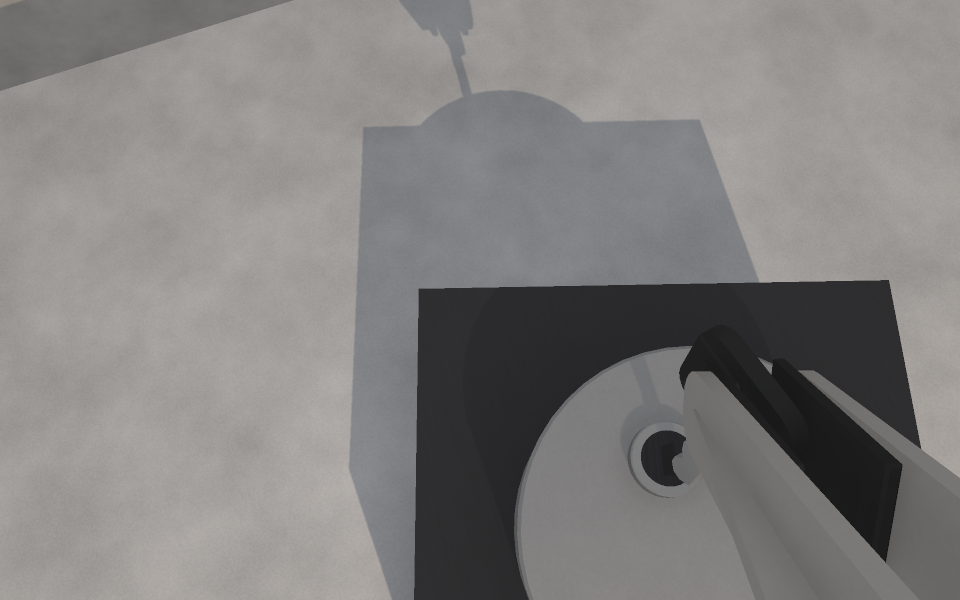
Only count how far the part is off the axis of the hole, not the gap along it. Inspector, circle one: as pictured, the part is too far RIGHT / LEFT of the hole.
Right

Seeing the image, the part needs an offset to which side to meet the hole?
The left

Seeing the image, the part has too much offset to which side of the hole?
The right

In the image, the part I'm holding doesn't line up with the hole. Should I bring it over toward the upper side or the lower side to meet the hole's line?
upper

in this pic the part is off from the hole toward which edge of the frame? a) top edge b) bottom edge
b

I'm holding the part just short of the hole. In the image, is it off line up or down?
down

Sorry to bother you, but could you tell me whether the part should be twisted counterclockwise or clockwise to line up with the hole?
Clockwise

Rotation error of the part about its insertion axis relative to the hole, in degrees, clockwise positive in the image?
-27

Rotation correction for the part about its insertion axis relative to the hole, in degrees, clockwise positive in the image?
+27

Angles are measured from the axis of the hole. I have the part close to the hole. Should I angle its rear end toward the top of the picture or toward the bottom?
Bottom

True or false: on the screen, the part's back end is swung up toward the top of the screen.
True

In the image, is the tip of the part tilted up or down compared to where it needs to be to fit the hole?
down

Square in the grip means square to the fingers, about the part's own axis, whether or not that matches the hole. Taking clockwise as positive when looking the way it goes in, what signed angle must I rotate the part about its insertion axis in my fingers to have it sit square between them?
27°
